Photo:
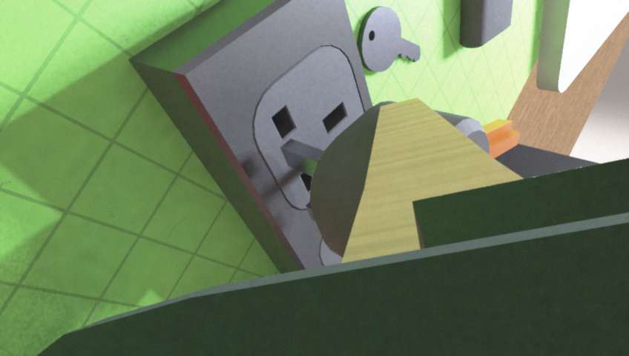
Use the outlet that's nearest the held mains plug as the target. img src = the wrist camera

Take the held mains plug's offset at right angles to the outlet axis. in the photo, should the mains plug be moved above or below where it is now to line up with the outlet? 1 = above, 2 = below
1
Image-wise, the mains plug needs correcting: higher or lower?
Higher
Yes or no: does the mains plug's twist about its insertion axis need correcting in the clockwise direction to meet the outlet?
No
